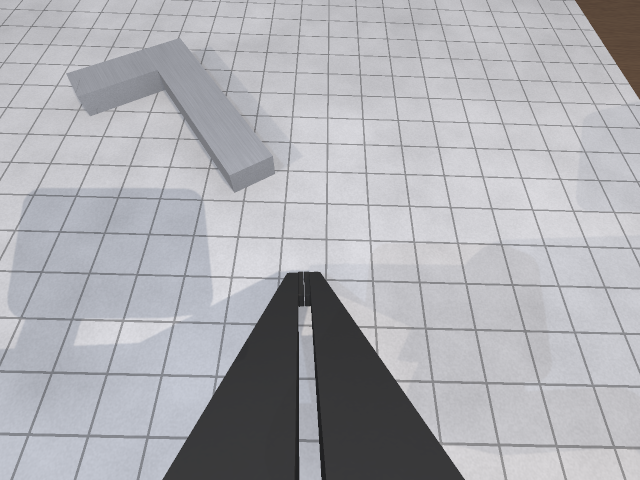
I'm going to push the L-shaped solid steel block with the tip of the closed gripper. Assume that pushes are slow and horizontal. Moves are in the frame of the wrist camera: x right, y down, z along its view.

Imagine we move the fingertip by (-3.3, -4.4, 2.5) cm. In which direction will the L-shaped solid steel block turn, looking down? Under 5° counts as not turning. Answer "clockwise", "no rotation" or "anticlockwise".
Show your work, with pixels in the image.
The push goes from (303, 276) to (229, 168).
In the image, it goes mostly up.
The center of mass is at (179, 99).
The push's line passes through the center of mass.
Pushing up, through the center of mass, slides it with almost no turn.
Answer: no rotation
